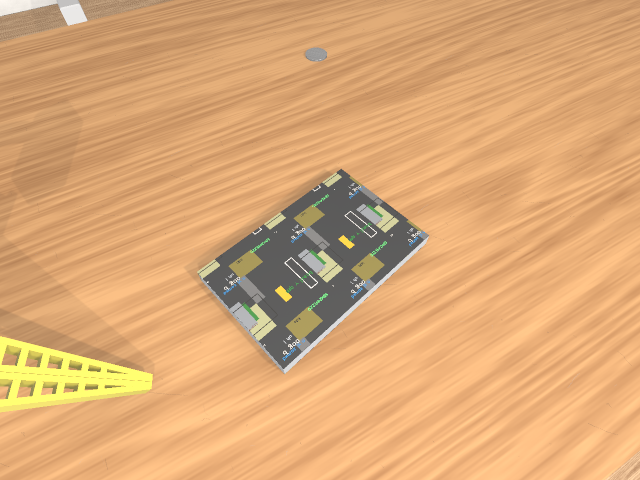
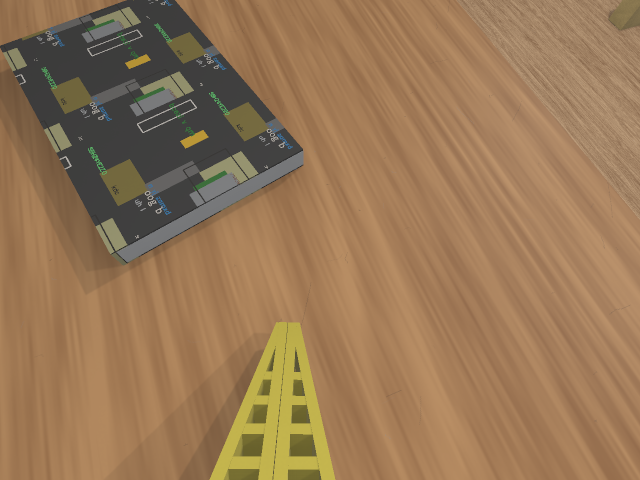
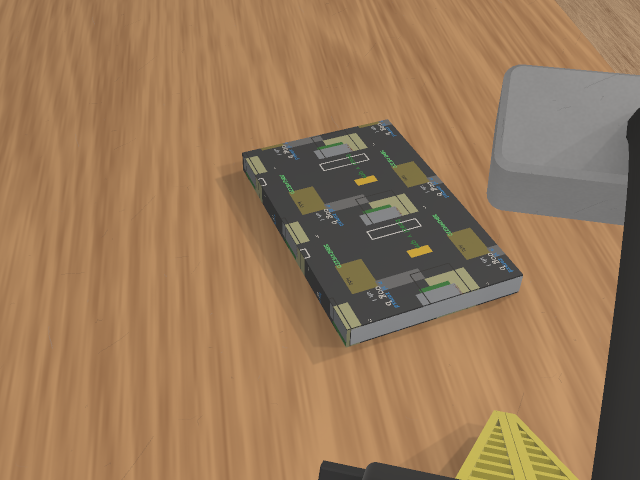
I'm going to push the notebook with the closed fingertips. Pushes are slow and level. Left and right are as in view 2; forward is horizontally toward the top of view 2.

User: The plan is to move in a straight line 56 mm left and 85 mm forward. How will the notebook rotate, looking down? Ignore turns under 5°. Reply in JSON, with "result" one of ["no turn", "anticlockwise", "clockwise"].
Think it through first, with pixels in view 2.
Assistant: The push goes from [288, 332] to [176, 152].
In view 2, it goes mostly up.
The center of mass is at [146, 103].
The push's line passes through the center of mass.
Pushing up, through the center of mass, slides it with almost no turn.
Answer: {"result": "no turn"}

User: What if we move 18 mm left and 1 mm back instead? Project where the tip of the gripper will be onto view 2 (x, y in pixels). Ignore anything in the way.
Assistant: [241, 334]

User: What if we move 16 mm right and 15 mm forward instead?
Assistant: [329, 294]
